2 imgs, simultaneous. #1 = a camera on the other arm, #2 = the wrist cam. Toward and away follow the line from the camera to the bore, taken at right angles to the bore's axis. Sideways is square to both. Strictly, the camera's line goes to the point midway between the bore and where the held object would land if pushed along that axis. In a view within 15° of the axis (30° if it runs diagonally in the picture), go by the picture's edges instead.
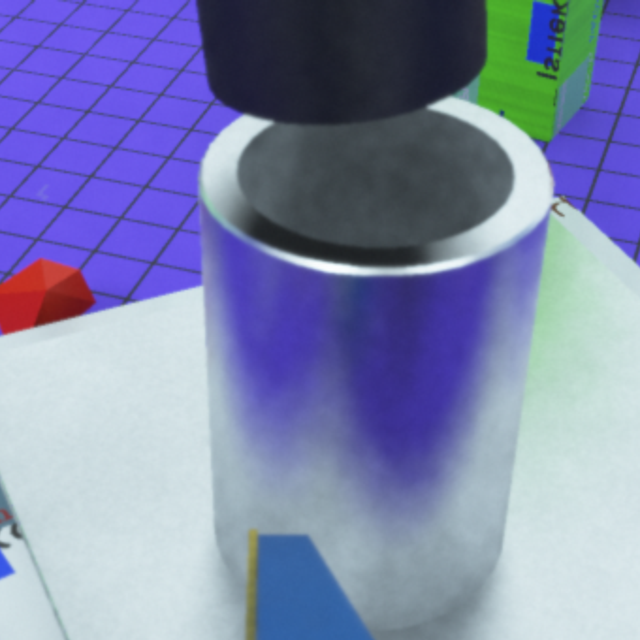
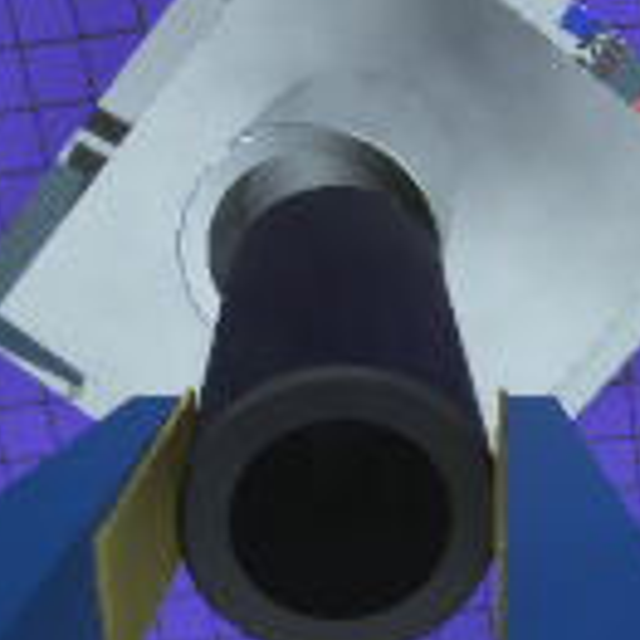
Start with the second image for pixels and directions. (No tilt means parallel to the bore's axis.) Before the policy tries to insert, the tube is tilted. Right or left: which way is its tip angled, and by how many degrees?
Left, 7 degrees
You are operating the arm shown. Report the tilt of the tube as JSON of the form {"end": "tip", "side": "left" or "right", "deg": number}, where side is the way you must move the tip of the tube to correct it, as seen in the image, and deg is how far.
{"end": "tip", "side": "right", "deg": 7}
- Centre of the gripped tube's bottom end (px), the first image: (345, 62)
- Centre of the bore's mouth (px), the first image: (375, 169)
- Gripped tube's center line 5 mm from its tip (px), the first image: (341, 11)
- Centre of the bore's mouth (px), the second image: (311, 255)
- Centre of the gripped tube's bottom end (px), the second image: (336, 290)
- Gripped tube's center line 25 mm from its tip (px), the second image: (338, 360)
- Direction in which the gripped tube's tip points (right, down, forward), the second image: [-0.12, -0.31, 0.94]
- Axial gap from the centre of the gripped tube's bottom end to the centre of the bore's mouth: 10 mm
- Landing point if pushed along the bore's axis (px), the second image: (345, 269)
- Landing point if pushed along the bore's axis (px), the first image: (343, 150)
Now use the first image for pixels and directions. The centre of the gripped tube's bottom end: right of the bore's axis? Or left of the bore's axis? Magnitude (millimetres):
3 mm left
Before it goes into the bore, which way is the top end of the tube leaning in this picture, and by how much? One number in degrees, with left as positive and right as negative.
6°
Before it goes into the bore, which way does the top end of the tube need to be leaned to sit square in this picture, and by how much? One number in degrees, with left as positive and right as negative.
-6°
